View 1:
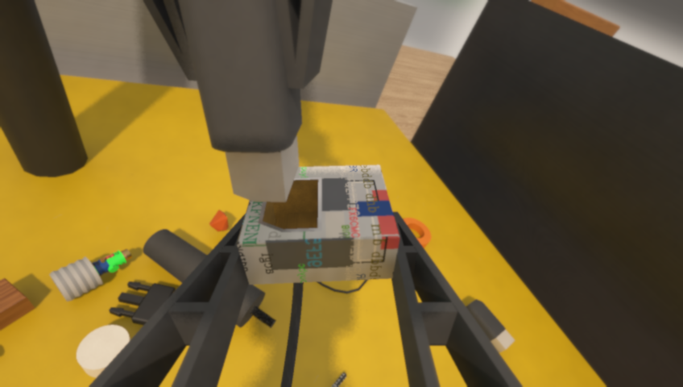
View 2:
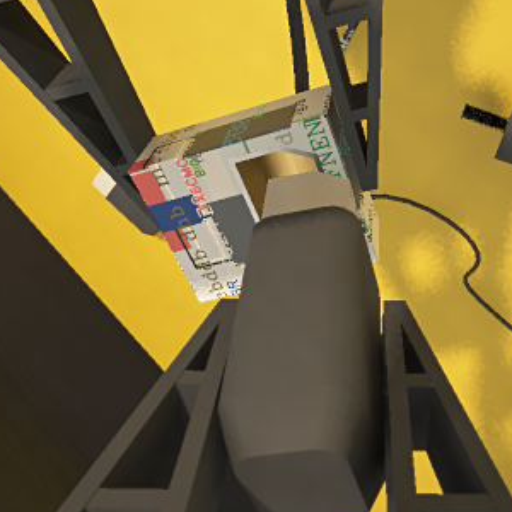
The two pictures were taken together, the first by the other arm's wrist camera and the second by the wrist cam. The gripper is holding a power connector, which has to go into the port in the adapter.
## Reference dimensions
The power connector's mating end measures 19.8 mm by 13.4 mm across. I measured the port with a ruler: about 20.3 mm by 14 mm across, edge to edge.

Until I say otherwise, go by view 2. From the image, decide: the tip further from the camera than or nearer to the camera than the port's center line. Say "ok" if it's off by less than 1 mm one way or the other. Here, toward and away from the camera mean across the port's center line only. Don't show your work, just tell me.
nearer

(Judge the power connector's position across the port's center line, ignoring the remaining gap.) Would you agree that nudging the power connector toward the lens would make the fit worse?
Yes

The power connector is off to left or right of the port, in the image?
Right

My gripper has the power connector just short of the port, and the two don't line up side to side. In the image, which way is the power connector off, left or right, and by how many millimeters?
Right, 6 mm

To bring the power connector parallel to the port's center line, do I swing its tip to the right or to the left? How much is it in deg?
right, 3 degrees

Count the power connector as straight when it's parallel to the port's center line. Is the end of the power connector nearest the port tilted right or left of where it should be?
left

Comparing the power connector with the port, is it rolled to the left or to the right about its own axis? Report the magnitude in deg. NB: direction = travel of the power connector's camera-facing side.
right, 5 degrees

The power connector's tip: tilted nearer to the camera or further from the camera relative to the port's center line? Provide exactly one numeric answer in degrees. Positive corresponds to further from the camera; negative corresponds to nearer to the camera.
-7

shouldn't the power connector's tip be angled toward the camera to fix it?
no

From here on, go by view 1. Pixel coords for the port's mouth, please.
[292, 202]

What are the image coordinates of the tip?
[267, 181]

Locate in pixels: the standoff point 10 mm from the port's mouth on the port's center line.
[288, 171]

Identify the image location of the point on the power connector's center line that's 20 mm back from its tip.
[257, 104]

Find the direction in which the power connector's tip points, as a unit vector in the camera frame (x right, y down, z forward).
[-0.01, 0.86, 0.51]

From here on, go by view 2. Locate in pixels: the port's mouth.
[290, 201]

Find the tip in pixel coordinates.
[321, 216]

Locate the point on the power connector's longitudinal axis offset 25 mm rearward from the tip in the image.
[314, 320]

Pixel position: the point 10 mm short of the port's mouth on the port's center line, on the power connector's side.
[283, 229]

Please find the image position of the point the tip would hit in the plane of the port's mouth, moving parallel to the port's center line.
[323, 201]

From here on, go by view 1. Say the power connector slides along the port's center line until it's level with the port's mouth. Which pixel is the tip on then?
[271, 199]
